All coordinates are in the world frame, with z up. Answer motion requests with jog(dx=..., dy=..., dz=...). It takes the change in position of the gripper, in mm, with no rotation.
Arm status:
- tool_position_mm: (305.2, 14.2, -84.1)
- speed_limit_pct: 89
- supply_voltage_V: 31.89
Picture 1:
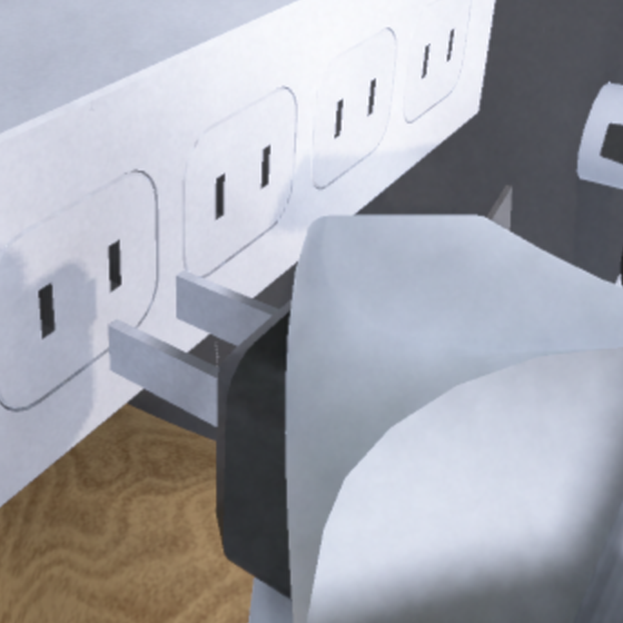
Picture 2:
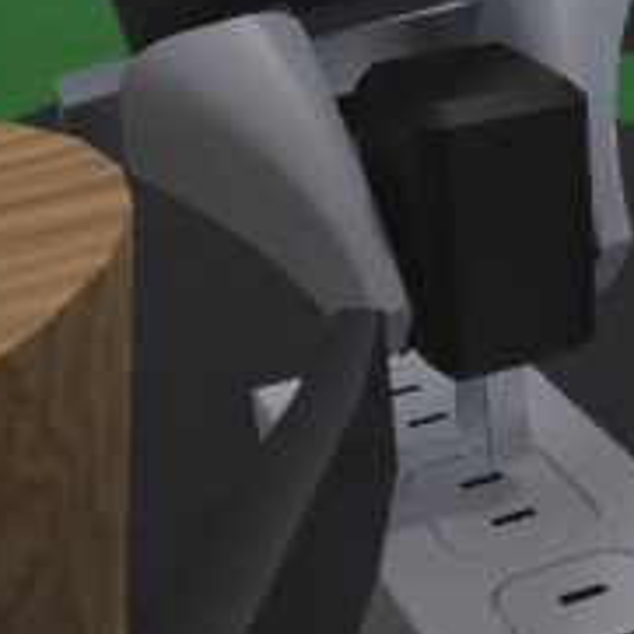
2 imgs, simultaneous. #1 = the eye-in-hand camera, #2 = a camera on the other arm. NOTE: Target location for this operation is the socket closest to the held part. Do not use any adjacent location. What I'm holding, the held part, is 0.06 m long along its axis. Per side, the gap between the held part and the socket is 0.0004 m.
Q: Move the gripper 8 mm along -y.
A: jog(dx=0.0, dy=-8.0, dz=0.0)
